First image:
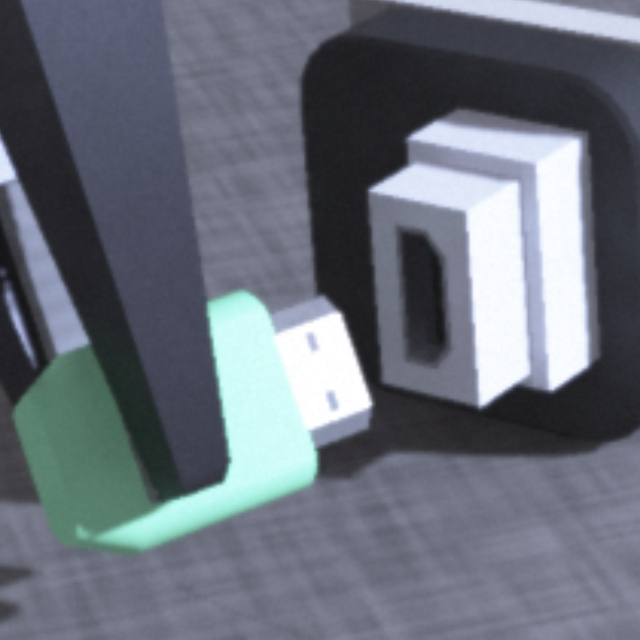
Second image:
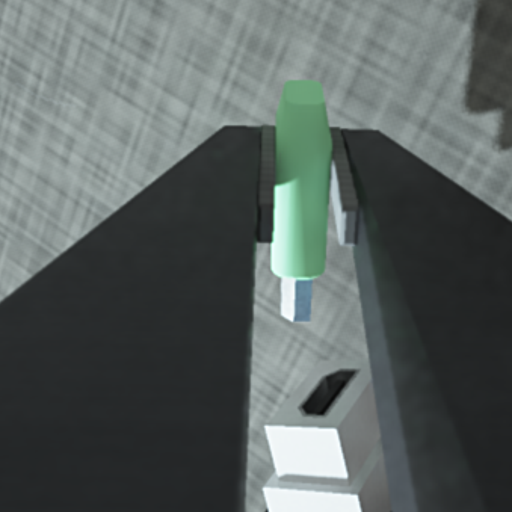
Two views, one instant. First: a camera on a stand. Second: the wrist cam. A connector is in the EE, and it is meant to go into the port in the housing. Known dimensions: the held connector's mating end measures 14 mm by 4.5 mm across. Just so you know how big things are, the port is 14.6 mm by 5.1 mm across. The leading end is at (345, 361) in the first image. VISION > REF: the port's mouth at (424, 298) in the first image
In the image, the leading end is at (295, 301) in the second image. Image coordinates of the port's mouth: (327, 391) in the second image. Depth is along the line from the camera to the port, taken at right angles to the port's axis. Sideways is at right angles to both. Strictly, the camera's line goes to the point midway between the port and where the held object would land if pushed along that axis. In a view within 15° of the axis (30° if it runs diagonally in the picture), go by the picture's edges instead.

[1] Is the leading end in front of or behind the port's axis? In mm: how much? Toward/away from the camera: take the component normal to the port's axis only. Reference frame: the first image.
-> 1.6 mm in front

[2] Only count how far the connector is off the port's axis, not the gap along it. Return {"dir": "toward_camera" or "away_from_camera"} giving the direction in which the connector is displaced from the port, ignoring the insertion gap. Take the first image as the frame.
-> {"dir": "toward_camera"}

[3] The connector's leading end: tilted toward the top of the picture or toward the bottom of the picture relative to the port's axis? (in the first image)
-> down

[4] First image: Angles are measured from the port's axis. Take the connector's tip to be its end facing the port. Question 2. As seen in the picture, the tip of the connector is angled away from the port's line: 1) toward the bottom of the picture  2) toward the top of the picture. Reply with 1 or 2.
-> 1

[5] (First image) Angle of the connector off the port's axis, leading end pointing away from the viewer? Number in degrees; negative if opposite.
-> -14

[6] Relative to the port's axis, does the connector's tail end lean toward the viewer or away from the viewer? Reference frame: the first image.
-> away

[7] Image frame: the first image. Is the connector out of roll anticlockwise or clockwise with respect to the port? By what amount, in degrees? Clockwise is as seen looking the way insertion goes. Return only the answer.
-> 26° anticlockwise

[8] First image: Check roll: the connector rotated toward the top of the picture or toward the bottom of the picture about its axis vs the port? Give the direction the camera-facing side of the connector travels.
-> up
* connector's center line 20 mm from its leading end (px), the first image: (181, 422)
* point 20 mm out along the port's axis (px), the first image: (309, 370)
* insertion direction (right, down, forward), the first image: [0.59, -0.31, 0.74]
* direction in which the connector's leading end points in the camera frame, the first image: [0.80, -0.25, 0.54]
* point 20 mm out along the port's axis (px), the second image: (300, 281)
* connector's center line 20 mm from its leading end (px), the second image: (299, 188)
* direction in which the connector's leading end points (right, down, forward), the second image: [-0.03, 0.94, 0.33]
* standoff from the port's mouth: 16.5 mm
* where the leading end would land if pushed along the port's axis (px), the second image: (316, 391)
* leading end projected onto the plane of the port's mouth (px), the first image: (439, 302)

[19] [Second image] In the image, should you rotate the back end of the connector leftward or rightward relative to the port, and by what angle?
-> Leftward, 14°
